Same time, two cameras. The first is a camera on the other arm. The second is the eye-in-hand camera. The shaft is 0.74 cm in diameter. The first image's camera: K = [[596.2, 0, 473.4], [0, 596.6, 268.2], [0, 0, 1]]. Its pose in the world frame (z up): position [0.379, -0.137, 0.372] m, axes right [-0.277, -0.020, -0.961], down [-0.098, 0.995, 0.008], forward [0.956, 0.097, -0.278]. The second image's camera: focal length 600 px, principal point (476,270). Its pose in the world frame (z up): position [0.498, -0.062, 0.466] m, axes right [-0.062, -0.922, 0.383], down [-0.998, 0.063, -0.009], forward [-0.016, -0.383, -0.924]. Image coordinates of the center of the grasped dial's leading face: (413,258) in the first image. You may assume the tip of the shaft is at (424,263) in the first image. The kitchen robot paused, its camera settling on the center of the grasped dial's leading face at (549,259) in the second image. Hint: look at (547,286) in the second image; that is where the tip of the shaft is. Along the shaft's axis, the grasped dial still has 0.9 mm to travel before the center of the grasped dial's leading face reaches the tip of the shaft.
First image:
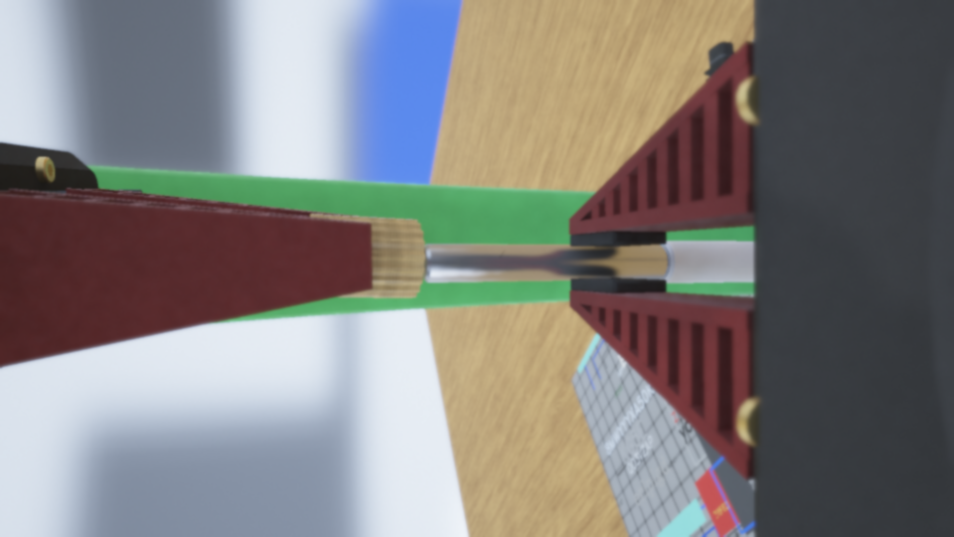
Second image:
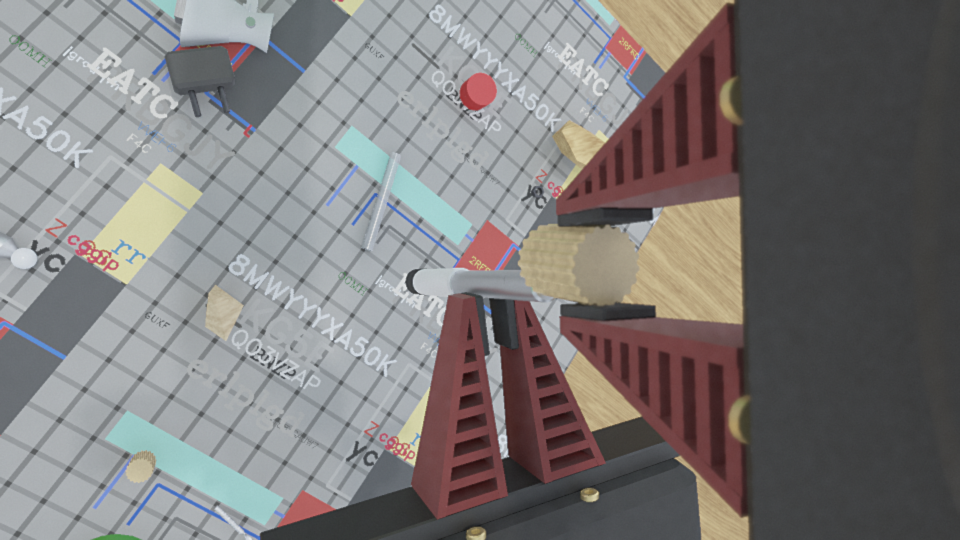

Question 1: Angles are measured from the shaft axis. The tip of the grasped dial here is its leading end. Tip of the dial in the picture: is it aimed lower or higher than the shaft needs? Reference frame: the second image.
higher
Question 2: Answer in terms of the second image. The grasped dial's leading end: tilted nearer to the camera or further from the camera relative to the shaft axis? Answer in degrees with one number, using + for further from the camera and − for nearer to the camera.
-2.6
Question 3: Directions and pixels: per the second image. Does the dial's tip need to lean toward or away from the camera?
It needs to lean away from the camera.
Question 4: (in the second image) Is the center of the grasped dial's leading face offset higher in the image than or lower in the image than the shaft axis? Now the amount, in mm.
higher, 5.8 mm
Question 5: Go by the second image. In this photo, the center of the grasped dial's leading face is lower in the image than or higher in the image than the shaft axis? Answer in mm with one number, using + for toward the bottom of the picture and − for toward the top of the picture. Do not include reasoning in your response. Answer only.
-5.8
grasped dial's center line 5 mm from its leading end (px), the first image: (389,257)
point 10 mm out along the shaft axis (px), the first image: (371,263)
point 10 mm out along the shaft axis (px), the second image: (570,286)
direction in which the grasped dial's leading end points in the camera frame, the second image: [-0.42, -0.08, 0.90]
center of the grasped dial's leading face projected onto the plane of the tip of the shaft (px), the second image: (547,259)
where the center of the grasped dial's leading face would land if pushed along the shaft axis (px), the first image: (418,258)
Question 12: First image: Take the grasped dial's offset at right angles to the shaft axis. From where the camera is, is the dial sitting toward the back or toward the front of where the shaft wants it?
back
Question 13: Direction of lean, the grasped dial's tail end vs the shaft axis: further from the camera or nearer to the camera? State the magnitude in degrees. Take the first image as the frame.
nearer, 5.4°
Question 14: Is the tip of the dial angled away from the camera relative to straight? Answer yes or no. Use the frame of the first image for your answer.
yes
